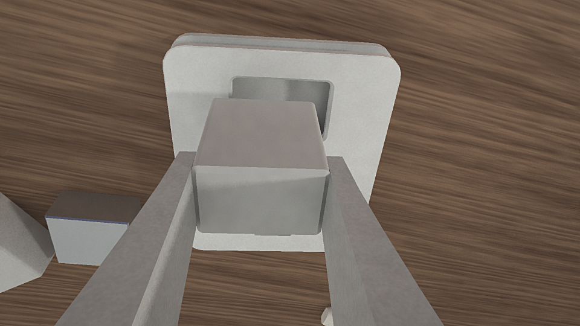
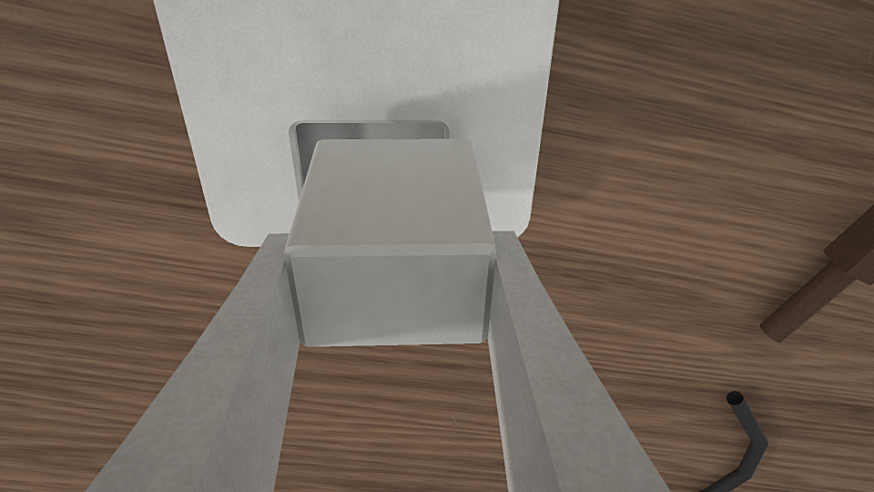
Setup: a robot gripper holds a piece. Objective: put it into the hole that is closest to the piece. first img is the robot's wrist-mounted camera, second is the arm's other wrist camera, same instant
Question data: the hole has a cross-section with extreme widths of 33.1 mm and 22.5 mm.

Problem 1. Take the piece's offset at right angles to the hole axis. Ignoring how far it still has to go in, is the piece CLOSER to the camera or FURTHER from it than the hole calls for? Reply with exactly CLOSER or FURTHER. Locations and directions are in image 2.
CLOSER
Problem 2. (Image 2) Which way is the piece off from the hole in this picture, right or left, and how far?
Right, 6 mm
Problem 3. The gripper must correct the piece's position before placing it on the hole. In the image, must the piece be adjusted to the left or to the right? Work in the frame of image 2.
To the left
